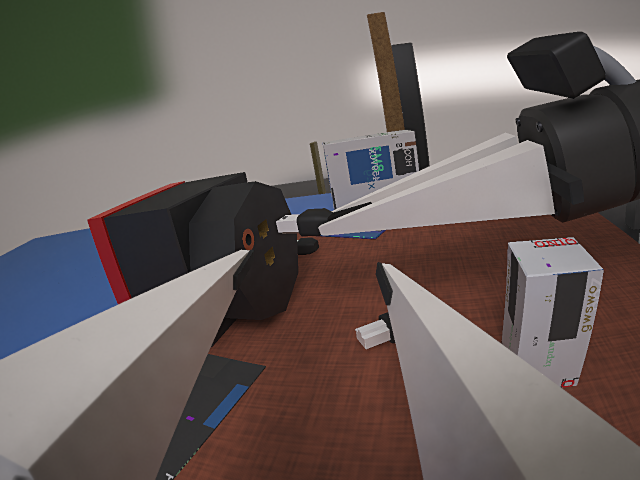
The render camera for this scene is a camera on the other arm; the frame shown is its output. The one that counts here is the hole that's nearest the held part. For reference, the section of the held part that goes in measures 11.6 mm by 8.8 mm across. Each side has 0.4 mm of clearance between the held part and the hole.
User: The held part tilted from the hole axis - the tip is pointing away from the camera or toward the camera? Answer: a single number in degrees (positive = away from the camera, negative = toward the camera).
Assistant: 6.9
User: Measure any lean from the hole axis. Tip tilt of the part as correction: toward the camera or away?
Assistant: As correction, the tip should be tilted 6.9° toward the camera.
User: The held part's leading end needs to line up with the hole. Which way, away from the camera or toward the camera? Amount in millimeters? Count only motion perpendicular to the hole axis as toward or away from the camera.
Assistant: Toward, 1 mm
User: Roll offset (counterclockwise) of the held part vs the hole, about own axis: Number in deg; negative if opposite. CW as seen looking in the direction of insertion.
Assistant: 0.0
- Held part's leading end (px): (281,223)
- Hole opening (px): (263,228)
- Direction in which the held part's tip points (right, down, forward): [-0.89, 0.02, 0.45]
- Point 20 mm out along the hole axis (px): (293,225)
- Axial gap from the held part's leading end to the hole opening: 12 mm
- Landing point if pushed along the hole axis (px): (263,225)
